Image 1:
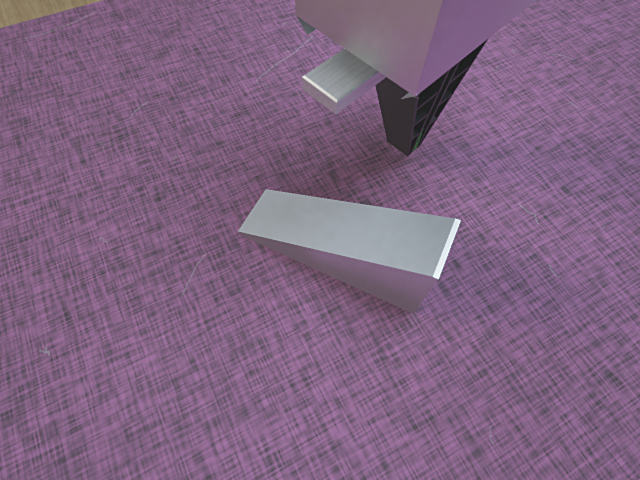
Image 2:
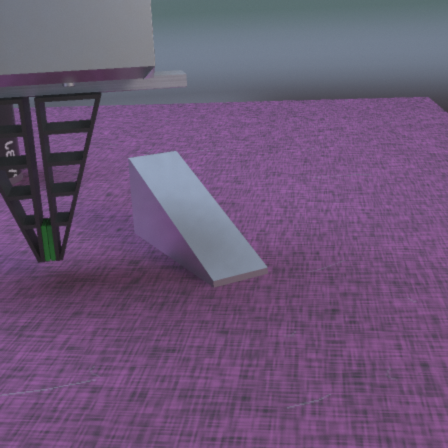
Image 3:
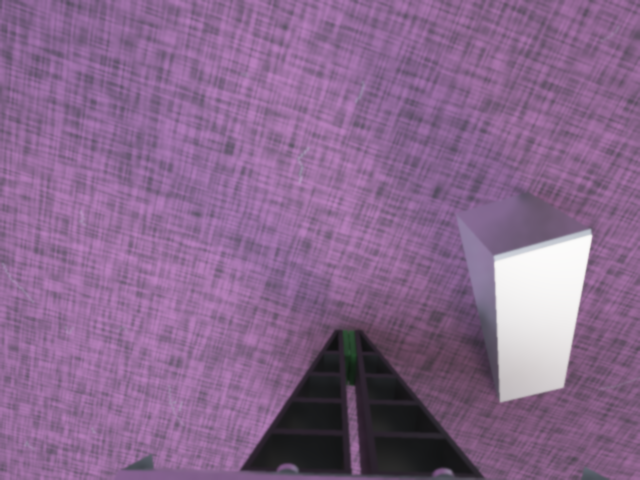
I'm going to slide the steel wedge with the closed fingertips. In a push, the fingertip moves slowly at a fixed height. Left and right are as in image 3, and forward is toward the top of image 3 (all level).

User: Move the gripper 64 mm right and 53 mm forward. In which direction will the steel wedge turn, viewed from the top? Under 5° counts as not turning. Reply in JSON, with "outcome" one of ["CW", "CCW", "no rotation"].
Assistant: {"outcome": "CW"}

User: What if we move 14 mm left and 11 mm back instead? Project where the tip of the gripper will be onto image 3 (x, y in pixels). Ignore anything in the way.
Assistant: [312, 366]

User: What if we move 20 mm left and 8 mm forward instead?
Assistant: [296, 326]
